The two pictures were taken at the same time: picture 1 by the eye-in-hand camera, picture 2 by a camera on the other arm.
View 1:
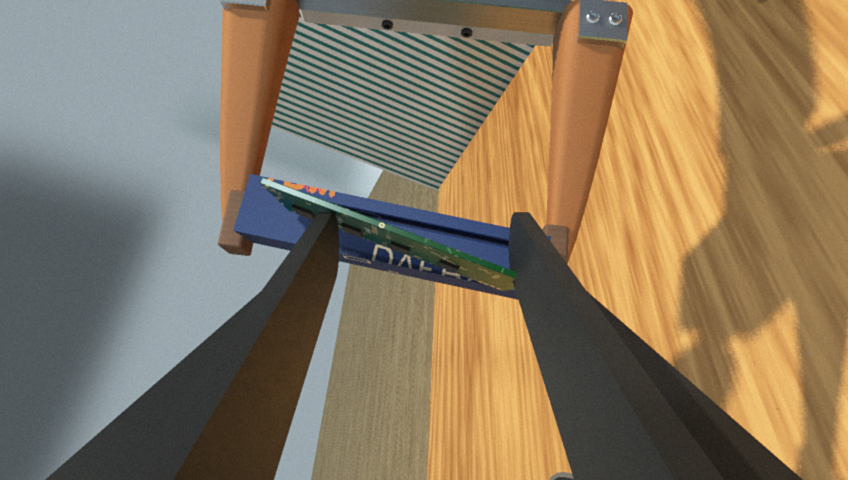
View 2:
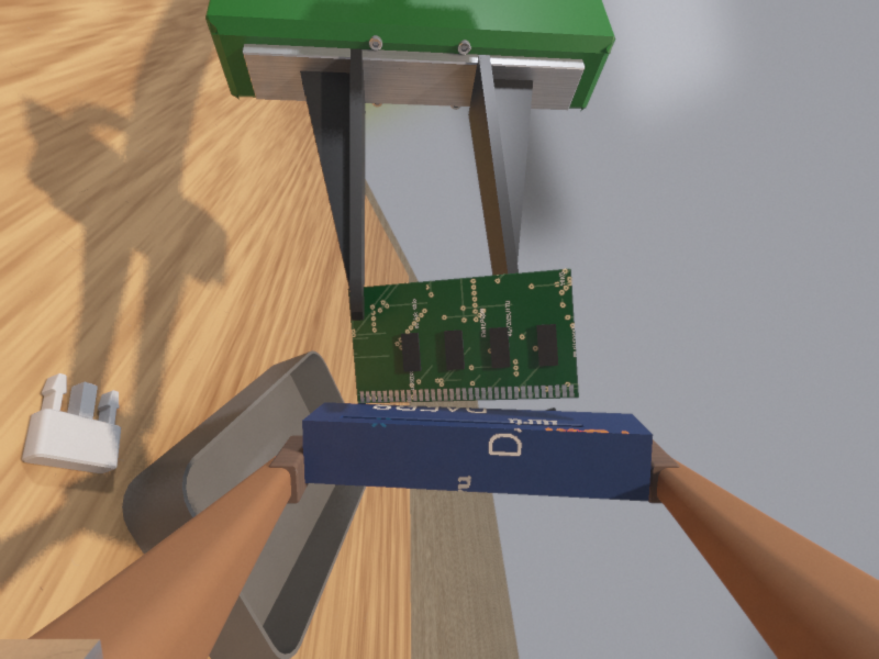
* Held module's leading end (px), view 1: (397, 248)
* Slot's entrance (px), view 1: (405, 222)
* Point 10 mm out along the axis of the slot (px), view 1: (404, 214)
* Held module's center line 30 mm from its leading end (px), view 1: (398, 236)
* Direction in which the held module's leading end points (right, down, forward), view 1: [-0.06, 0.12, 0.99]
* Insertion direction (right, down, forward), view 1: [0.01, 0.21, 0.98]
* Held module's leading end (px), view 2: (462, 400)
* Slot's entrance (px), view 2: (459, 420)
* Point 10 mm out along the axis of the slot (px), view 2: (459, 387)
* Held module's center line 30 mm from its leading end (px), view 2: (455, 304)
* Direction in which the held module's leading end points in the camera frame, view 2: [0.07, 1.00, 0.05]
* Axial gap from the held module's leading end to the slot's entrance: 3.5 mm
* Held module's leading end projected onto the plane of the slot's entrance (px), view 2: (462, 411)
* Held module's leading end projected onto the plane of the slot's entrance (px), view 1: (398, 251)

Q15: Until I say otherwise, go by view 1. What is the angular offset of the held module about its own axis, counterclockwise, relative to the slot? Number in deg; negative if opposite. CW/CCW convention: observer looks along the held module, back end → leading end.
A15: -8

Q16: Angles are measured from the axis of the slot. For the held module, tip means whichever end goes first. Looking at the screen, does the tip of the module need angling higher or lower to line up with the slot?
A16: Lower

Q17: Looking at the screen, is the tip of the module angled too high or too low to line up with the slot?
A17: Too high

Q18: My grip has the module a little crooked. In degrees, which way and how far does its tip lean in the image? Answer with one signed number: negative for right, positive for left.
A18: 4°

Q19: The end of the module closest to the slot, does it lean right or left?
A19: It leans left.

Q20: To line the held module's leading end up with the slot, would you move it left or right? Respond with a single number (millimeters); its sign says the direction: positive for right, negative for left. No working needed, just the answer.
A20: 2.4

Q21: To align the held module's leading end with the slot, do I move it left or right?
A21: Right

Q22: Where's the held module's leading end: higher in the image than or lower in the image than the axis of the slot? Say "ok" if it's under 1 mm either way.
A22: Lower

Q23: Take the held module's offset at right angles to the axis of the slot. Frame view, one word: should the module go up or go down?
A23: up

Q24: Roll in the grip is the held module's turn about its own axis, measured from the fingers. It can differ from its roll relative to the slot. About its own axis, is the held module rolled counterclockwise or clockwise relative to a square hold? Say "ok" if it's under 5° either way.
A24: Clockwise

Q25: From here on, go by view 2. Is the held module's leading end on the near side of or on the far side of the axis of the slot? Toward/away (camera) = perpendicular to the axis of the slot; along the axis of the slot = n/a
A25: Far side

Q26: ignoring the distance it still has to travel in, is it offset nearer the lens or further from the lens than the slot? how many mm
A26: further from the lens, 9.4 mm

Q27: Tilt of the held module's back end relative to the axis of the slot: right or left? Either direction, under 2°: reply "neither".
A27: Left

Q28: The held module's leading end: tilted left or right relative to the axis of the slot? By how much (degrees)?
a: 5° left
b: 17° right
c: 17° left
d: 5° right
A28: d
